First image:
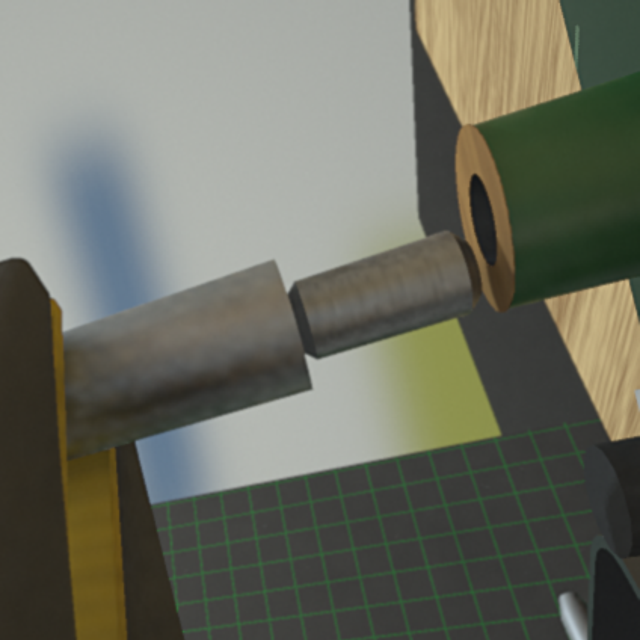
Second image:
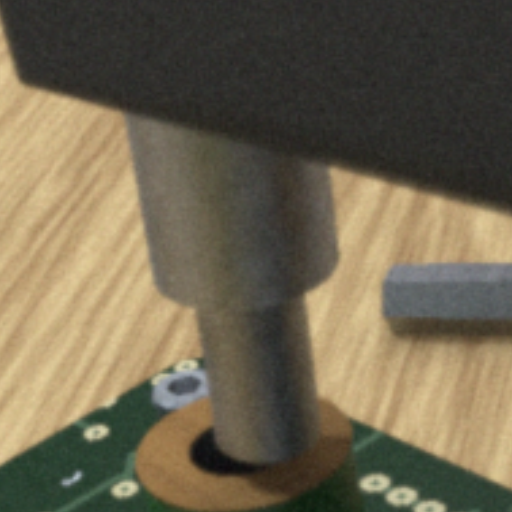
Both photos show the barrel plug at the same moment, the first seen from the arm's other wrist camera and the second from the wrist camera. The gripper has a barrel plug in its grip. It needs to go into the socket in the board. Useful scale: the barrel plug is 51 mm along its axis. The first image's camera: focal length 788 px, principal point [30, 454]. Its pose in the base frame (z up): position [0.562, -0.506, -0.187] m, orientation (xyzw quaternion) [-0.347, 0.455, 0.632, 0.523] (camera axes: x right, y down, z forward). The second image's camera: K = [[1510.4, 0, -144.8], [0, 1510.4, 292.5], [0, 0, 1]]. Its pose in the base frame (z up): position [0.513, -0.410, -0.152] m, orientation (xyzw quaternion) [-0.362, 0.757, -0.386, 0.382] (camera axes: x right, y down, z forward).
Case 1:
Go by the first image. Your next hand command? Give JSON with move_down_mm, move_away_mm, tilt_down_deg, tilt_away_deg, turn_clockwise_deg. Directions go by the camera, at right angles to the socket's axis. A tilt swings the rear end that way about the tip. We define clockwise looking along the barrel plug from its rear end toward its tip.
{"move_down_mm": -2.7, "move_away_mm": 0.4, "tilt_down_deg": -3, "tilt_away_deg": 3, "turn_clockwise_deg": 0}
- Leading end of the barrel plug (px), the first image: [470, 268]
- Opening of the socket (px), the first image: [483, 220]
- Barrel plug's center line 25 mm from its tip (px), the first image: [97, 386]
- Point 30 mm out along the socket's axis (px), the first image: [41, 345]
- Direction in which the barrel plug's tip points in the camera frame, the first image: [0.91, -0.27, -0.31]
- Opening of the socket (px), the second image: [241, 446]
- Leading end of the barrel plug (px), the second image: [269, 444]
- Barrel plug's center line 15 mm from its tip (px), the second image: [234, 193]
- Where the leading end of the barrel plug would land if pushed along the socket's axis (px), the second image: [274, 464]
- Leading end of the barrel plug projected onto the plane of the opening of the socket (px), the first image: [493, 262]
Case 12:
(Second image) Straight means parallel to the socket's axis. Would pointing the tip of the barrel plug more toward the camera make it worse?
No
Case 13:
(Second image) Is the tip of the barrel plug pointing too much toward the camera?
No
